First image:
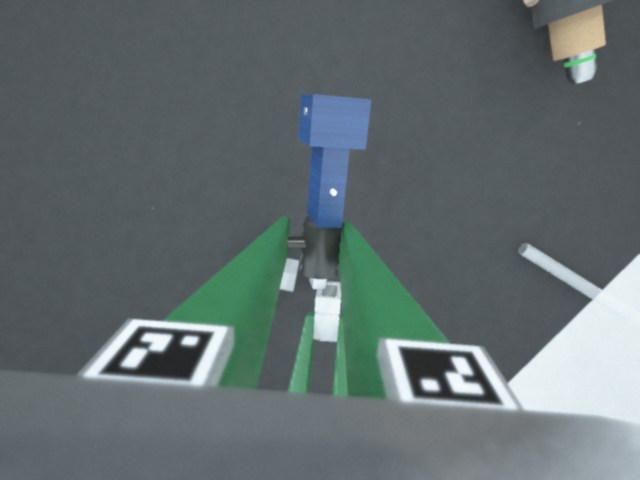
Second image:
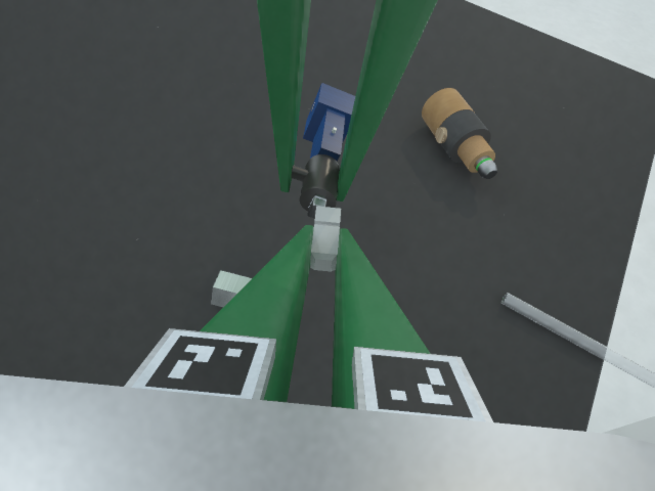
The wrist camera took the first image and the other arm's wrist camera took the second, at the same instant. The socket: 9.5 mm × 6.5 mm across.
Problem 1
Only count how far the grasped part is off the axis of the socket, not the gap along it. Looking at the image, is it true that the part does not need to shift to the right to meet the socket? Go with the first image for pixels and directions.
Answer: No
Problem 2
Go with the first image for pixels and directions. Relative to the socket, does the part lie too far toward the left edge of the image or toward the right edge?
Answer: It lies too far toward the left edge.
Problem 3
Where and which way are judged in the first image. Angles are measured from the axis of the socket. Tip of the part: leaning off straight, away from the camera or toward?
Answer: Toward
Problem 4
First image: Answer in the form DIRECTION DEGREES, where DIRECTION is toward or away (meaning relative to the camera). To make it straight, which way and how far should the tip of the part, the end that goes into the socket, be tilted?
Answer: away 7
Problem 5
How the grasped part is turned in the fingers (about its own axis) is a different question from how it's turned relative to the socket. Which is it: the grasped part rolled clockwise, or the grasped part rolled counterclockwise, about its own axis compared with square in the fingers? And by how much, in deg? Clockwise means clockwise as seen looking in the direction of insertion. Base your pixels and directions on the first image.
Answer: 13 degrees counterclockwise
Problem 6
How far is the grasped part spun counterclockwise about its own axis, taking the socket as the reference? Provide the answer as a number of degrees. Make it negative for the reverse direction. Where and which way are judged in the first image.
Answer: +17
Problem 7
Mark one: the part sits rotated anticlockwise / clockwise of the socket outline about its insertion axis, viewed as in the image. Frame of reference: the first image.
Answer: anticlockwise
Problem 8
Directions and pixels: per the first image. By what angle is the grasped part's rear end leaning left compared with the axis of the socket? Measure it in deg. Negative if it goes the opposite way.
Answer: -1
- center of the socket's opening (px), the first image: (329, 289)
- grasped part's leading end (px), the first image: (317, 284)
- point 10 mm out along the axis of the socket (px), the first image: (330, 269)
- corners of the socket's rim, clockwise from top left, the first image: (322, 283), (337, 284), (336, 296), (320, 294)
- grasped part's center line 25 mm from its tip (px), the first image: (322, 229)
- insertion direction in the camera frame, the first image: [-0.05, 0.90, 0.43]
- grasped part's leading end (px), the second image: (316, 212)
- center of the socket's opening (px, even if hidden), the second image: (327, 216)
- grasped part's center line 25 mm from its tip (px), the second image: (322, 173)
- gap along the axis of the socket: 1.7 mm
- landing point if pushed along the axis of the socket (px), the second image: (315, 215)
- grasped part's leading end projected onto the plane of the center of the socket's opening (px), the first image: (317, 288)
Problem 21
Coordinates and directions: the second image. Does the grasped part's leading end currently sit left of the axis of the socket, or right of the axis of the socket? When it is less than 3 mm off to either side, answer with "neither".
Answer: left
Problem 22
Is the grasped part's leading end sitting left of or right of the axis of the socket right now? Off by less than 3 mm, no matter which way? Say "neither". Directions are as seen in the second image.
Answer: left
